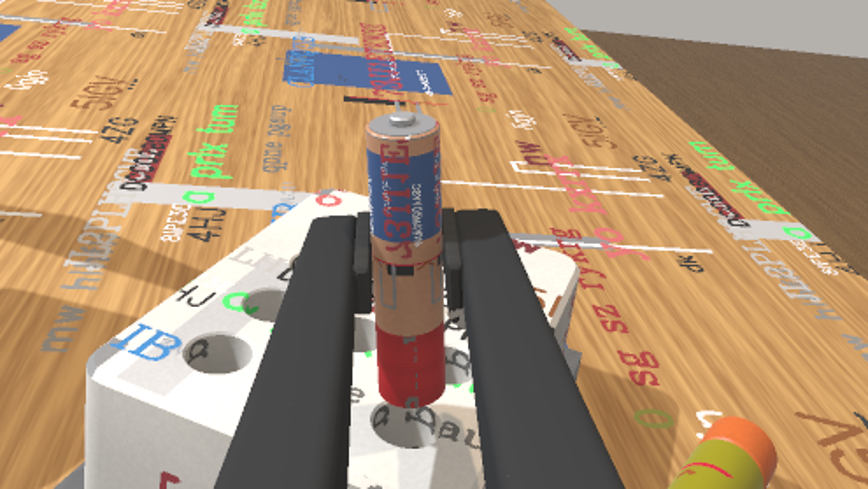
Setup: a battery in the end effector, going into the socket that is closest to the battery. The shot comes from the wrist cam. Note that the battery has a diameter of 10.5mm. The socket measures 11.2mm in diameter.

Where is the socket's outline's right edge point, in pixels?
x=443, y=426

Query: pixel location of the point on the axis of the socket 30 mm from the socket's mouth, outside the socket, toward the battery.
x=432, y=252

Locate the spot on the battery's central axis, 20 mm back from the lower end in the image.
x=408, y=274

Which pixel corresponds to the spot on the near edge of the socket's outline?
x=404, y=446

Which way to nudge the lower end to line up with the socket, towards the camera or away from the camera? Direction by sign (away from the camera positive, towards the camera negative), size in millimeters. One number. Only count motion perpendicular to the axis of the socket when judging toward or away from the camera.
-0.1

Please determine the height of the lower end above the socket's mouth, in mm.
6.2

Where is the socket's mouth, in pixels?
x=408, y=421

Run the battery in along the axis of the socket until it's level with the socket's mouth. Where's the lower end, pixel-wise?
x=407, y=421

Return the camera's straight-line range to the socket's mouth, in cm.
14.5 cm

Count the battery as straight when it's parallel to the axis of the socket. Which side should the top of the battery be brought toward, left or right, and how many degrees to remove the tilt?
Right, 9°

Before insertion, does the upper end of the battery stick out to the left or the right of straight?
left

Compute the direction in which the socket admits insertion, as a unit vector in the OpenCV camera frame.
[-0.13, 0.95, 0.29]

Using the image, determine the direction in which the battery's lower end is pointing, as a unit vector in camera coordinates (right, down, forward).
[0.02, 0.96, 0.29]

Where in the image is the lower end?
x=412, y=388
